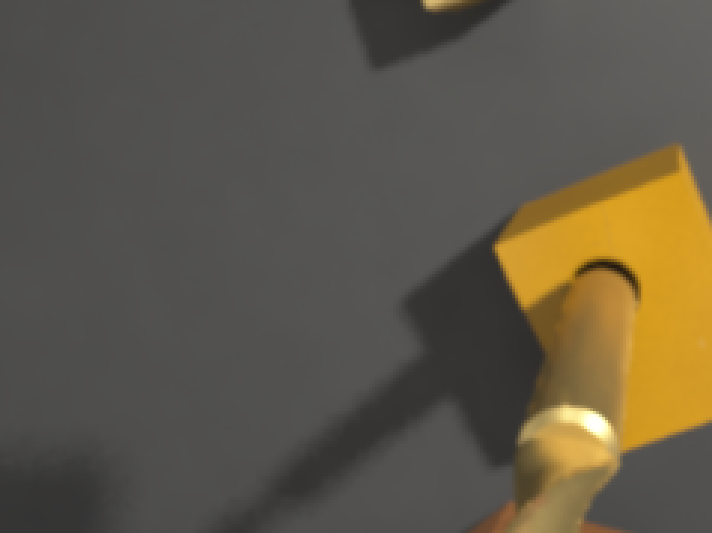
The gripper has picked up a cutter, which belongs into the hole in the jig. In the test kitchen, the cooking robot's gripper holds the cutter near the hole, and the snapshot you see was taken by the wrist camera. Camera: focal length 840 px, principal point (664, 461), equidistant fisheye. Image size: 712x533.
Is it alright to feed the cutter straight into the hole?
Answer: Yes. It's lined up and straight, so slide it straight in.
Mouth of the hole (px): (602, 293)
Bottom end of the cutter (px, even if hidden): (601, 300)
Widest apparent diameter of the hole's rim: 69 px
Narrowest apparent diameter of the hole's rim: 65 px
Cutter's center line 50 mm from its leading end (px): (558, 503)
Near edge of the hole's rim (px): (610, 261)
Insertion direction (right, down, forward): [0.00, -0.51, 0.86]
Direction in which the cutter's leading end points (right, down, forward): [0.00, -0.51, 0.86]
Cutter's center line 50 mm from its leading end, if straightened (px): (558, 503)
